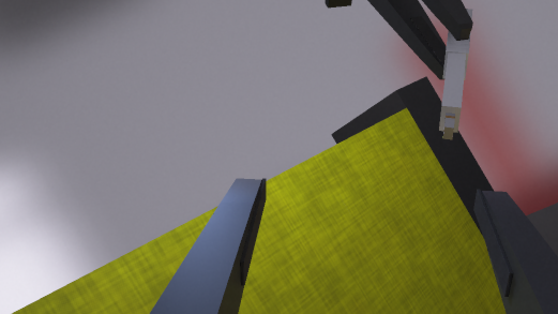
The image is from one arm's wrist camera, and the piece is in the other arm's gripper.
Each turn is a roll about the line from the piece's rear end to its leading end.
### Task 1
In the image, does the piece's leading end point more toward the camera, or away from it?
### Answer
toward
